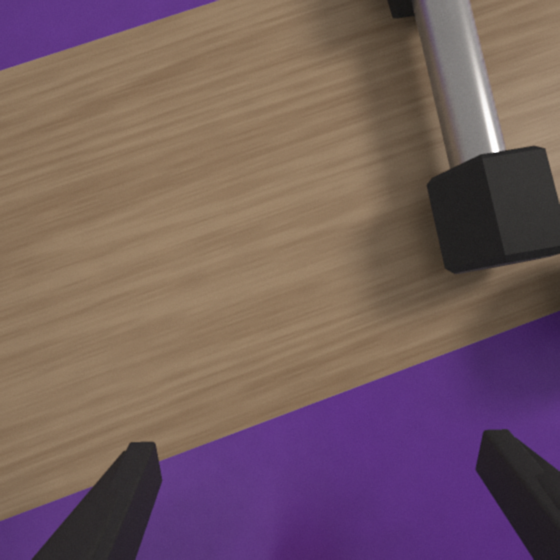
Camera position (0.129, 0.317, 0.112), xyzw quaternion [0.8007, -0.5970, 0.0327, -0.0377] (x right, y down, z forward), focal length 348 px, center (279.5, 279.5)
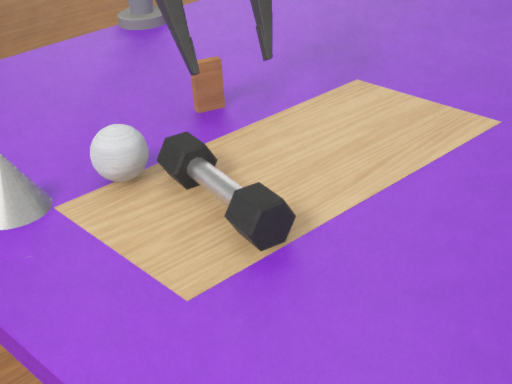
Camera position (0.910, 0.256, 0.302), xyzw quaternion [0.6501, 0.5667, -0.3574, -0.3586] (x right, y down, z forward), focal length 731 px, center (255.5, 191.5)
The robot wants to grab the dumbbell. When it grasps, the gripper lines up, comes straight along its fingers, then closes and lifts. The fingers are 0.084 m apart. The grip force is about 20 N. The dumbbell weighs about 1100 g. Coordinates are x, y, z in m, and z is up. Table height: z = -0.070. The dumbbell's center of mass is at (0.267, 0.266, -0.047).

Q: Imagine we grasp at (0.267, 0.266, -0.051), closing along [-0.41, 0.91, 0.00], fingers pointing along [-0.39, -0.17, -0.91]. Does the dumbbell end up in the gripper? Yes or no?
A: Yes

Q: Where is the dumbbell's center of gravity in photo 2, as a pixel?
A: (220, 186)
